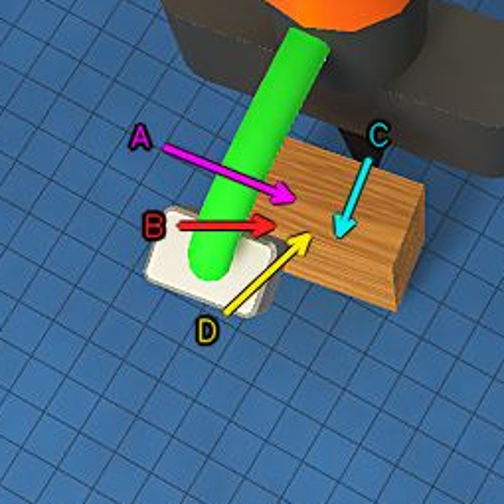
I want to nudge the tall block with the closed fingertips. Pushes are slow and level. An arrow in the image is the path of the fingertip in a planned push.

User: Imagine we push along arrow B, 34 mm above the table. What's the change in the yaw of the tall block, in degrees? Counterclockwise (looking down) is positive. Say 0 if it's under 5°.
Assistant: 0
